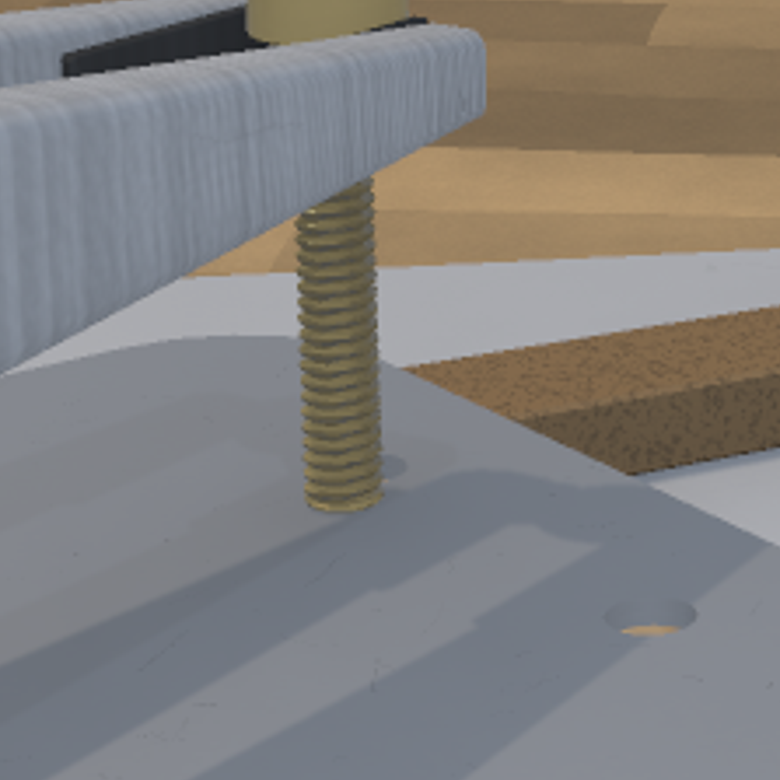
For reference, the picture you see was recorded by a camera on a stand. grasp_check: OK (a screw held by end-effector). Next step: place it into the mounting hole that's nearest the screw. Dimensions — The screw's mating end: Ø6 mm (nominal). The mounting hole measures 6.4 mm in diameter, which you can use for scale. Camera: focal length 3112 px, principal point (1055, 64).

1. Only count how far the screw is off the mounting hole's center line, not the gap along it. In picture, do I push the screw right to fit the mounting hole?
Yes
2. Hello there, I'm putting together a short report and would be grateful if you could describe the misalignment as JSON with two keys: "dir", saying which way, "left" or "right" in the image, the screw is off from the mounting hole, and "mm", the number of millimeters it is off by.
{"dir": "left", "mm": 1.7}
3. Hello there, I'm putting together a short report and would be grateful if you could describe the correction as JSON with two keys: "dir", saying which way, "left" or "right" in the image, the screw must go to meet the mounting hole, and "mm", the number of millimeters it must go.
{"dir": "right", "mm": 1.7}
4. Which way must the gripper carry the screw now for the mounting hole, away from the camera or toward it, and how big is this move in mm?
Away from the camera, 6.6 mm.
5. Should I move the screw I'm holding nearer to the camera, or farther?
I should move it farther.
